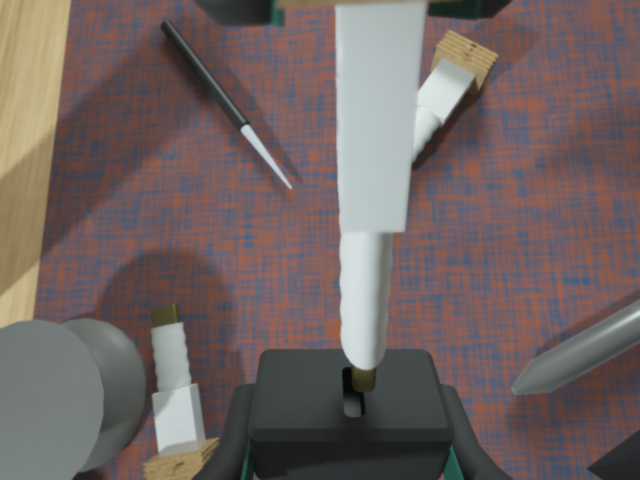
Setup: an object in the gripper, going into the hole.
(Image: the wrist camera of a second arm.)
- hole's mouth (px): (353,390)
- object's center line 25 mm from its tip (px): (365,264)
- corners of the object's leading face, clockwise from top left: (350,344), (369,344), (375,391), (353,392)
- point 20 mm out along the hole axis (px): (358,322)
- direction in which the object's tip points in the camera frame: [0.04, 0.84, 0.54]
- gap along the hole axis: 9.7 mm
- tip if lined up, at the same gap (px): (355,359)
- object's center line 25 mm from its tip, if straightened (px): (370,264)
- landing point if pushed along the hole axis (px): (359,397)
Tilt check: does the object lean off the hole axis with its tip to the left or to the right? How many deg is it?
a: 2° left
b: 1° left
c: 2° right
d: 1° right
c
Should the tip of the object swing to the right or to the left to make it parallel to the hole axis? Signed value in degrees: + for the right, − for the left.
-2
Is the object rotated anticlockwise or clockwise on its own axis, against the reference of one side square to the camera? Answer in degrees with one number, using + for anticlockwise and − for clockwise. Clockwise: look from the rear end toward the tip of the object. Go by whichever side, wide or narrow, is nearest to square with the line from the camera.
+6
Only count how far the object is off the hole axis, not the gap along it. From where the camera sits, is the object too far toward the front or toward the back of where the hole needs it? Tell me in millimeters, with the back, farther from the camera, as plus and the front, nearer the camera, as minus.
-1.5 mm
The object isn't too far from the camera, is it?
No, it isn't.
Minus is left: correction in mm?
-1.4 mm
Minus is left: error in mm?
1.4 mm
